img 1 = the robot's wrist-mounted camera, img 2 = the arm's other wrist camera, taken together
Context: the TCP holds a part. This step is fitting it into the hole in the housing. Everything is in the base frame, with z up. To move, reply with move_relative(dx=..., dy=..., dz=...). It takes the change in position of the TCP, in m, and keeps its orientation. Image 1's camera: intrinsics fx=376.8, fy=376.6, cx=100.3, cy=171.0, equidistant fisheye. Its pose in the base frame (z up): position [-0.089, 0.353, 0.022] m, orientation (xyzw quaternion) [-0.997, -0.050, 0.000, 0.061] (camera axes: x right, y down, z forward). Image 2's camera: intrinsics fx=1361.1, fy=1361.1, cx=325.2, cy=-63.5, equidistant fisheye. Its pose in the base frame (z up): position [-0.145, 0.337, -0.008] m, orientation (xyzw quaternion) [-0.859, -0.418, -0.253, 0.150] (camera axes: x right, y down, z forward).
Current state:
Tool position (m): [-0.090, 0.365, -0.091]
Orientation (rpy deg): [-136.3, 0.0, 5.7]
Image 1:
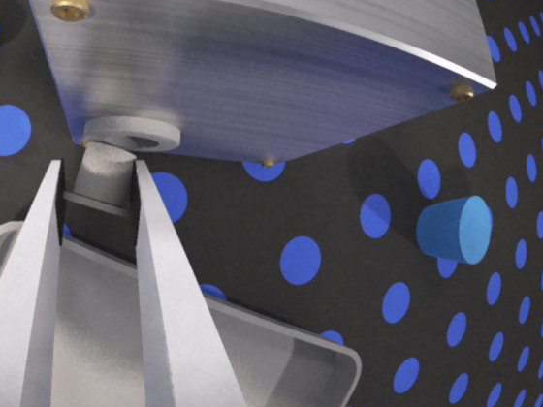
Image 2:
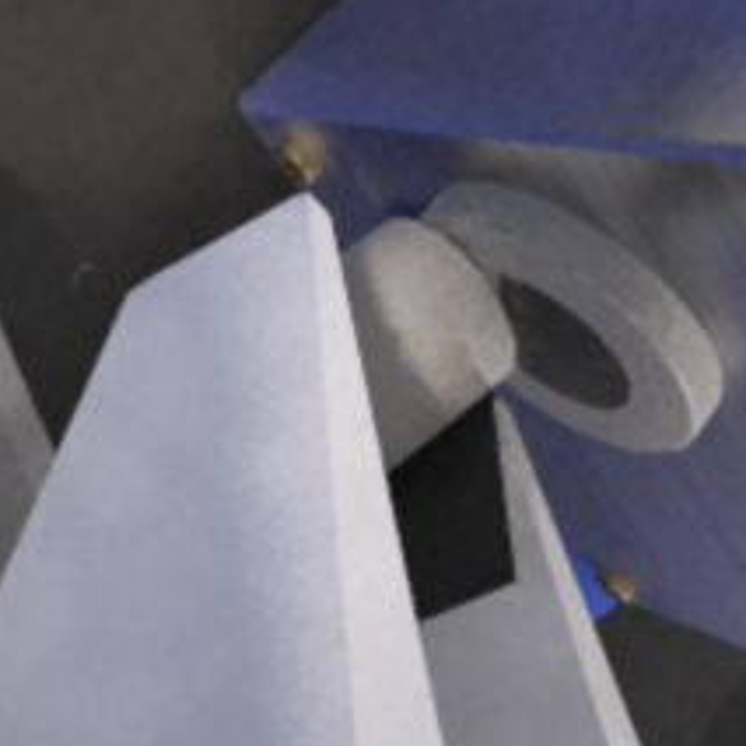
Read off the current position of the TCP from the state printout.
[-0.090, 0.365, -0.091]
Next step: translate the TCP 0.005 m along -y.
move_relative(dx=0.000, dy=-0.005, dz=0.000)
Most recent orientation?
[-136.3, 0.0, 5.7]
